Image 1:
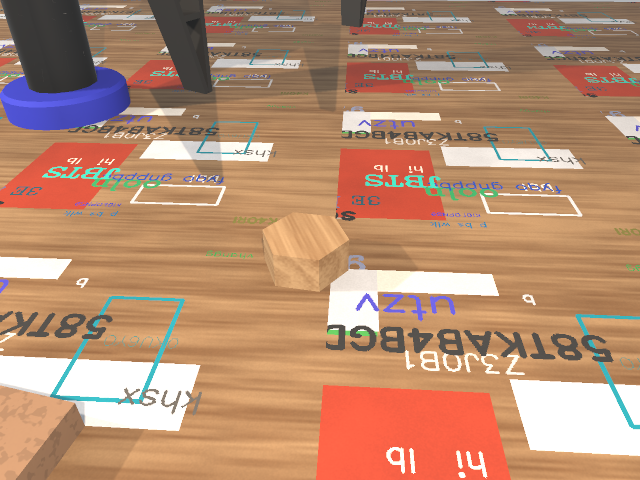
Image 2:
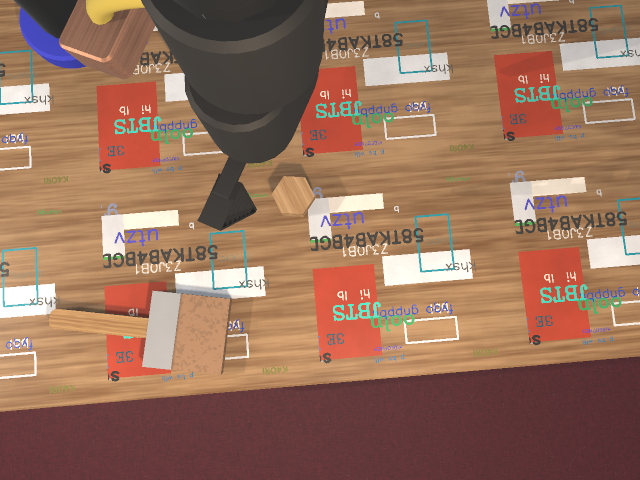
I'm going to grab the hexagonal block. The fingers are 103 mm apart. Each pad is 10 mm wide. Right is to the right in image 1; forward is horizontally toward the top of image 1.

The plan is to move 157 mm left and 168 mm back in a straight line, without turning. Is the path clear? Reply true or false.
true
